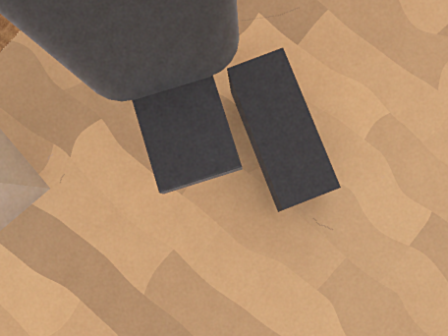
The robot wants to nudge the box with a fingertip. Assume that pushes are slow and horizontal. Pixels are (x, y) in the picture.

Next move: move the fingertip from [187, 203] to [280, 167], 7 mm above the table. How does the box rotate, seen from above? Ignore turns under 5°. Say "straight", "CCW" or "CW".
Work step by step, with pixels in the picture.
In the picture, it goes mostly right.
The center of mass is at [280, 135]. Projected to the push's height, it's at [279, 139].
The push's line passes below the center of mass.
Pushing right, below the center of mass, turns it counterclockwise.
Answer: CCW
